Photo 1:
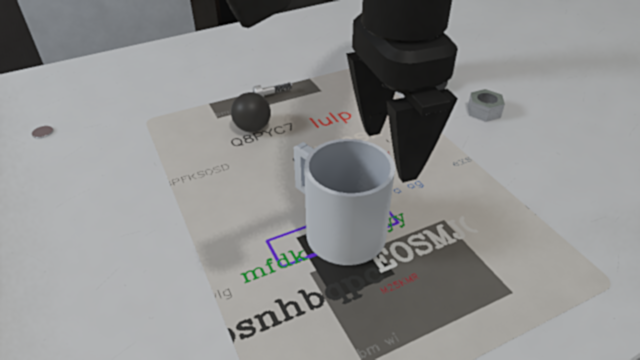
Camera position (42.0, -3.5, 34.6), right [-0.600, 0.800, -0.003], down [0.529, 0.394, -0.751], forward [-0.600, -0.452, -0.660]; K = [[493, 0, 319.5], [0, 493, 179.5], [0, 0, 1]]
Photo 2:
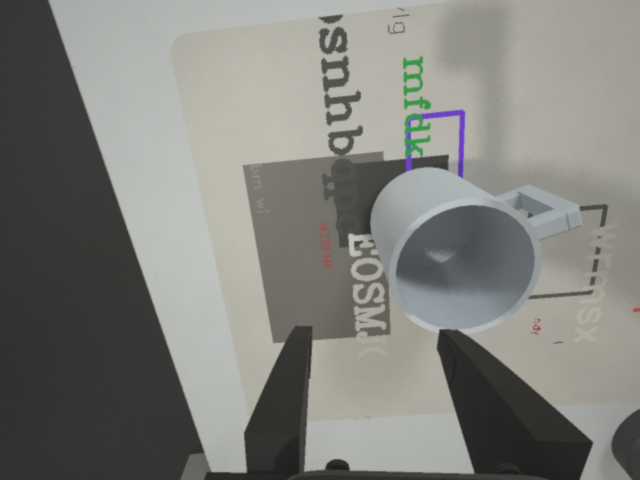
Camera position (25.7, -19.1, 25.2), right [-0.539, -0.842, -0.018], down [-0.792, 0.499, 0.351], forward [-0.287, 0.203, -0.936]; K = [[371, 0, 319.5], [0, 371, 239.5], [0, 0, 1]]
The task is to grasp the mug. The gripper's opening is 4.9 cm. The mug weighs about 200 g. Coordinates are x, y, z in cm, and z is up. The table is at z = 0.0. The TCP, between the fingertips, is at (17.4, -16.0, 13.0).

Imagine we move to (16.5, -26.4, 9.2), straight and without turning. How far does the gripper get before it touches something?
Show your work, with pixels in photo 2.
Path of the gripper's tip: (375, 337) to (580, 193)
Height above the table: 13.0 cm to 9.2 cm
Nothing is in the way.
Answer: All the way

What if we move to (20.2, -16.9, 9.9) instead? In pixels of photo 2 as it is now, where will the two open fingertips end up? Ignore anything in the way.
(297, 239) and (407, 242)

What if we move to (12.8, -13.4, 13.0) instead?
(319, 436) and (430, 438)
